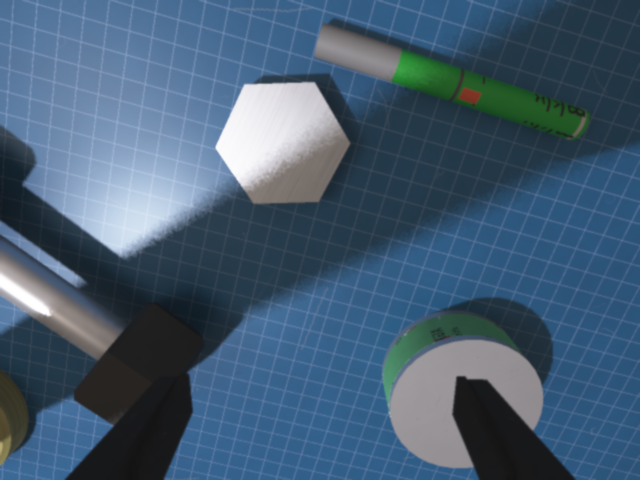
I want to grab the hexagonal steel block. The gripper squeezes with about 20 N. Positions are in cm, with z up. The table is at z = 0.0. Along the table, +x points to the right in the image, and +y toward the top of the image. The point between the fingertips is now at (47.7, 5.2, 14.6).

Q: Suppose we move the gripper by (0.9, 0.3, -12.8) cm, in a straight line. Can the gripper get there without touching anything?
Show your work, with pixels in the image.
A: Path of the gripper's tip: (322, 393) to (339, 238)
Height above the table: 14.6 cm to 1.8 cm
Nothing is in the way.
Answer: Yes
